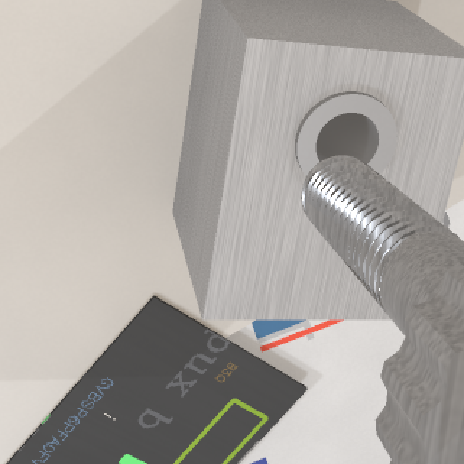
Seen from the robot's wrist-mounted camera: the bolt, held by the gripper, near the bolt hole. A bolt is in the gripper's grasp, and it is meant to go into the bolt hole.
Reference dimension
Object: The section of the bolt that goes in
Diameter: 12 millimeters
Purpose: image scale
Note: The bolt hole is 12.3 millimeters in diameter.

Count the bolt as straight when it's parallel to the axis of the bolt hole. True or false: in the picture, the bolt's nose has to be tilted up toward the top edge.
True
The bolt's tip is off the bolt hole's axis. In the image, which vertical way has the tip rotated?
Down
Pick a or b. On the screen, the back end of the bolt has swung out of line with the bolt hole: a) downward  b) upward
b
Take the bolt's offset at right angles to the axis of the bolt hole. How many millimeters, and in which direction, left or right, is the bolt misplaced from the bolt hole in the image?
11.5 mm, left
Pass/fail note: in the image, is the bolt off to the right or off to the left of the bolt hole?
Off to the left
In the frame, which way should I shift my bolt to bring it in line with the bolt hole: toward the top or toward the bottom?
bottom
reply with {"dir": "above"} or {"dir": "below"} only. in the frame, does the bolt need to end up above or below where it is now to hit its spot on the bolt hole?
{"dir": "below"}
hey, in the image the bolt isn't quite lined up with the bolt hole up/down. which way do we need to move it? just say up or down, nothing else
down
